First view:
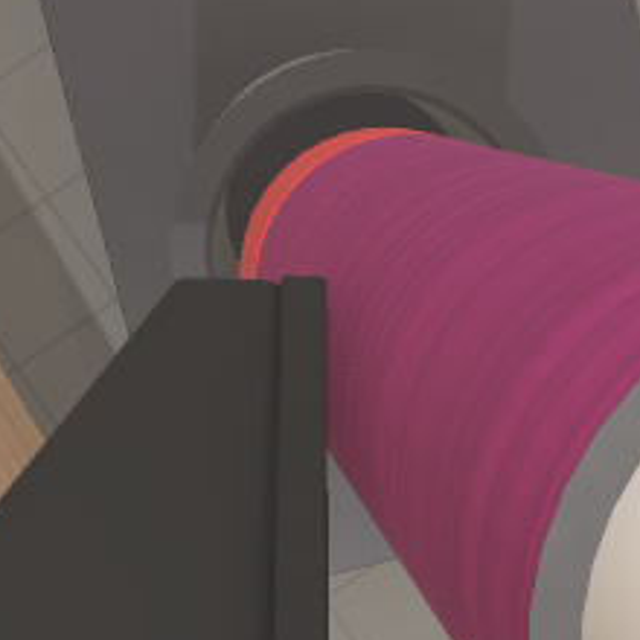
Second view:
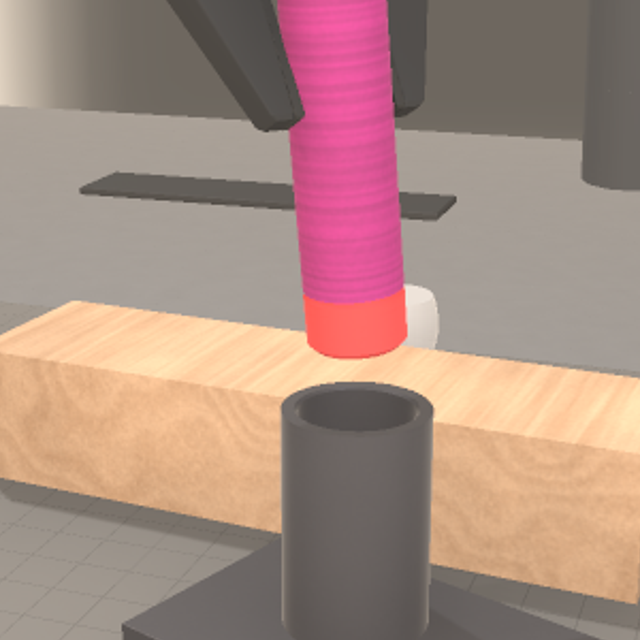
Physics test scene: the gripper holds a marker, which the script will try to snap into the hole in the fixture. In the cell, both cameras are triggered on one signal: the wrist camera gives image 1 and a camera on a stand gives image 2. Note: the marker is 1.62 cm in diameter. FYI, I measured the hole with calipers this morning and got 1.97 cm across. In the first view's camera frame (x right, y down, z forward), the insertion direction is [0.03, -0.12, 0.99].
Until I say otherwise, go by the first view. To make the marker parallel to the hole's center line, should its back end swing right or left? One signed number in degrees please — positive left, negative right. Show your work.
Leading end at (380, 269)
30 mm back along its center line: (490, 346)
If it were straight, that would be at (420, 345)
The difference has a component of 70.8 px right
At about 23.89 px/mm, that's 70.8 / 23.89 = 3.0 mm
Its back end leans asin(3.0 / 30) = 6° that way, so its leading end points left
Answer: 6

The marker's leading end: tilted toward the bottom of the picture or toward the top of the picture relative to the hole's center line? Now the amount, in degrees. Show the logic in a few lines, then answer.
Leading end at (380, 269)
30 mm back along its center line: (490, 346)
If it were straight, that would be at (420, 345)
The difference has a component of 1.5 px toward the bottom of the picture
At about 23.57 px/mm, that's 1.5 / 23.57 = 0.1 mm
Its back end leans asin(0.1 / 30) = 0° that way
Answer: 0°

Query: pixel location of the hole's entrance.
(370, 250)

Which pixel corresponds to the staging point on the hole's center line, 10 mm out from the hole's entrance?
(379, 267)

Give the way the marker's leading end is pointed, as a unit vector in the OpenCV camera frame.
[-0.07, -0.12, 0.99]

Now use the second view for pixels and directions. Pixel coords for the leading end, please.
(357, 342)

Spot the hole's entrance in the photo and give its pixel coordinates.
(357, 407)

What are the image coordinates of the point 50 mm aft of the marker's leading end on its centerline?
(334, 32)

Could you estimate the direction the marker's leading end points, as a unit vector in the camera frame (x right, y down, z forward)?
[0.08, 0.94, 0.33]

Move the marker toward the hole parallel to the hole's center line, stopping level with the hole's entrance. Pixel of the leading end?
(357, 407)

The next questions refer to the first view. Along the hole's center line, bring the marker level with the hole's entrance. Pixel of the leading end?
(370, 250)

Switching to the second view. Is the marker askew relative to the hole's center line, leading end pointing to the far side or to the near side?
far side

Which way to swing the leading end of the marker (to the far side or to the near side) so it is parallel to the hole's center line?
near side
